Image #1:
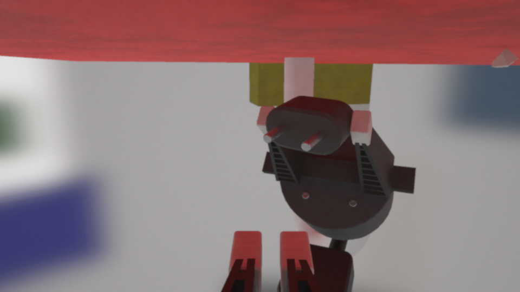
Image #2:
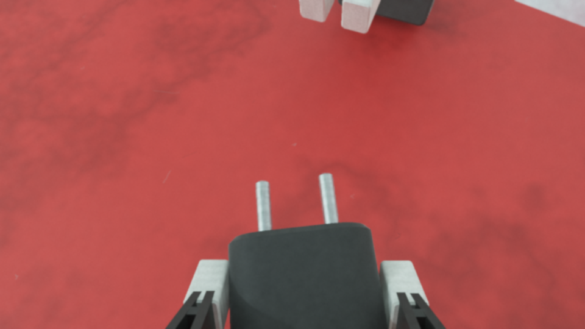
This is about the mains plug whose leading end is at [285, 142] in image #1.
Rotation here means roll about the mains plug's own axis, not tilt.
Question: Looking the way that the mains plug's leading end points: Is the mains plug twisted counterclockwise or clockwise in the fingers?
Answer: Counterclockwise
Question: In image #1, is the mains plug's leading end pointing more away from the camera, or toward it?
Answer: Toward
